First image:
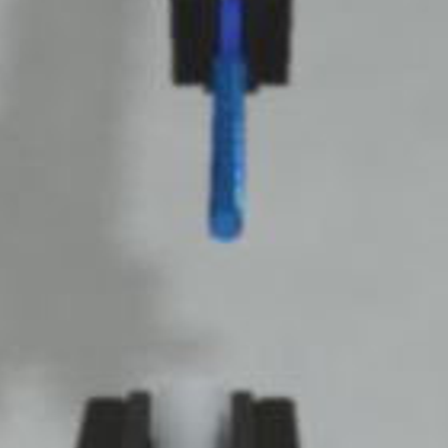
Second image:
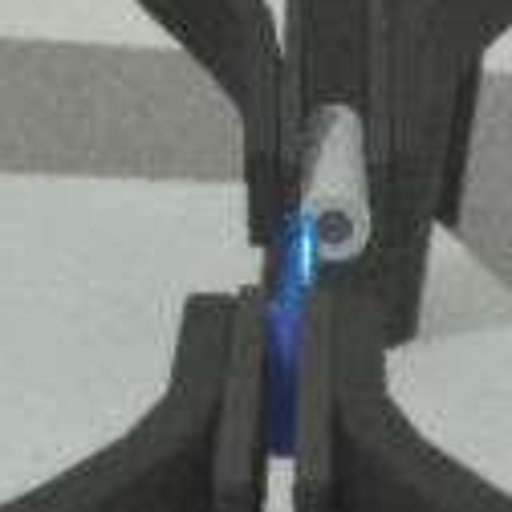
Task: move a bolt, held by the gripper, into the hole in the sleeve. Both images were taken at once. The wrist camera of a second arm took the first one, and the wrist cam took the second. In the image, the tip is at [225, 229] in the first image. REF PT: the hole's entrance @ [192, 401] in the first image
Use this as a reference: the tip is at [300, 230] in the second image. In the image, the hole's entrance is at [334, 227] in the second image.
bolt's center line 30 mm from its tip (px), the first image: [230, 61]

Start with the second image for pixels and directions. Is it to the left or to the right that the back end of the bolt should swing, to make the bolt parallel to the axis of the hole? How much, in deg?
right, 1 degree
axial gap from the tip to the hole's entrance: 19 mm
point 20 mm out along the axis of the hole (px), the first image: [195, 266]

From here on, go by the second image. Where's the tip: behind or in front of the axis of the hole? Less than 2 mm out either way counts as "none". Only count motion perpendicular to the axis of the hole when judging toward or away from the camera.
in front

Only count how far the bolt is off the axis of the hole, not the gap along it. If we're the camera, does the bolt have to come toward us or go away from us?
away from us
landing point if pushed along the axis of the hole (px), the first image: [225, 357]

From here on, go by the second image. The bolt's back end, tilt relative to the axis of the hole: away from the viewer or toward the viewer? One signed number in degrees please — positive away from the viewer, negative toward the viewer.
0
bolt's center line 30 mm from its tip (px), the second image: [287, 363]
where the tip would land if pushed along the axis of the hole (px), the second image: [303, 168]
